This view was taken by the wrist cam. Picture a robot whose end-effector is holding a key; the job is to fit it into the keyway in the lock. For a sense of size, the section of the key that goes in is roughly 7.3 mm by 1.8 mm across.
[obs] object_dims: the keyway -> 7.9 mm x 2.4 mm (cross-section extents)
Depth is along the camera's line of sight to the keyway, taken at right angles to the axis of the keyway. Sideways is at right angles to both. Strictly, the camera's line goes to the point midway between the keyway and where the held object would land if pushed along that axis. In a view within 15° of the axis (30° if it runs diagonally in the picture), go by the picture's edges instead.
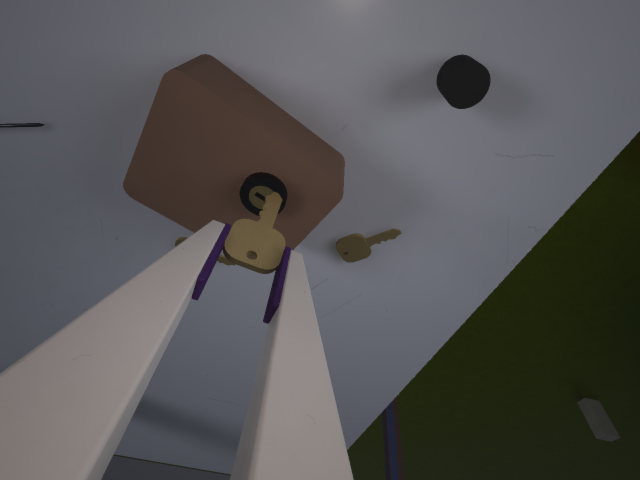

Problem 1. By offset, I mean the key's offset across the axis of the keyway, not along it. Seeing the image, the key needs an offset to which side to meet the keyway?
The left

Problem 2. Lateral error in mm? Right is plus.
4.8 mm

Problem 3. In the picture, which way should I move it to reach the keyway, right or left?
left

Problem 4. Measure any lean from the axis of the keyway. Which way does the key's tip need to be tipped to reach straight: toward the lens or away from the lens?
Away from the lens, by 4.6°.

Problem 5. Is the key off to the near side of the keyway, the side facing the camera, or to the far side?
near

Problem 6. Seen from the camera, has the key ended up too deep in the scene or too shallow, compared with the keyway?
Too shallow

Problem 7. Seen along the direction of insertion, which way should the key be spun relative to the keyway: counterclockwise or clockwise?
It should be spun clockwise.

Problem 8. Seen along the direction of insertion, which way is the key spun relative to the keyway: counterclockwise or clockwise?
It's spun counterclockwise.

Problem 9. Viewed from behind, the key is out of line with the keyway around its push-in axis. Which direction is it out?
Counterclockwise
